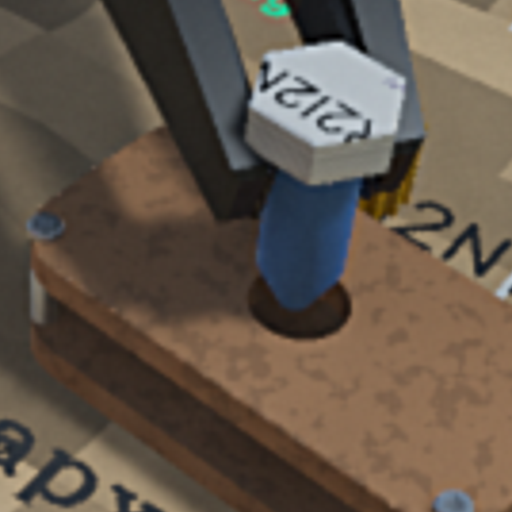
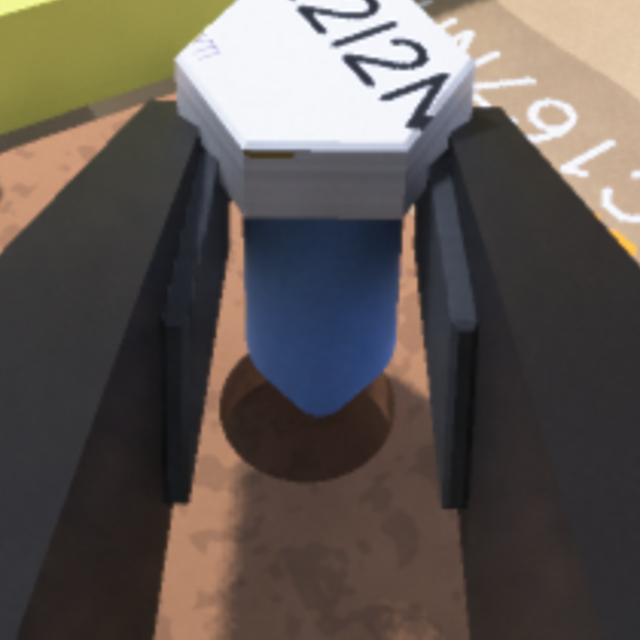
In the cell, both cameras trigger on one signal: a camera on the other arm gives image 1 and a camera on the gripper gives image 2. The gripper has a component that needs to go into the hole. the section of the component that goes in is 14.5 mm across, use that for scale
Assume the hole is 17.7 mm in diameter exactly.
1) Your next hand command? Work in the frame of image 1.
It's lined up and straight, so push it straight in.
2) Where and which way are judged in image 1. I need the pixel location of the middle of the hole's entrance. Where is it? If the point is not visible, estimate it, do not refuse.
(299,302)
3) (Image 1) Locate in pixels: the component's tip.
(294,298)
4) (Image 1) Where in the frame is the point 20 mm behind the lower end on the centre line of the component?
(309,207)
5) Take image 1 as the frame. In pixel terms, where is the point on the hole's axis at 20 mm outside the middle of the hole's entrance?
(314,212)
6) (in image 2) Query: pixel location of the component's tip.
(320,392)
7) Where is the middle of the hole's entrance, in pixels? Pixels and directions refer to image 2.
(307,403)
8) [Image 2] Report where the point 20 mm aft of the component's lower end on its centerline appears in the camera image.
(322,251)
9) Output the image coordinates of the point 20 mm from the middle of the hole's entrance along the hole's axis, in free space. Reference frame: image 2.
(309,265)
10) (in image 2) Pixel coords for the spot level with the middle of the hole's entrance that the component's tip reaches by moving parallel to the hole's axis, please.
(319,401)
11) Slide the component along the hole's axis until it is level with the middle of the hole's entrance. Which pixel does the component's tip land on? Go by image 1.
(293,304)
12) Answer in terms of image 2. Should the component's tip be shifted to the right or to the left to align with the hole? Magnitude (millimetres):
1 mm left
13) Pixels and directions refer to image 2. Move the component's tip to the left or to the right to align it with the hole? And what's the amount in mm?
1 mm left
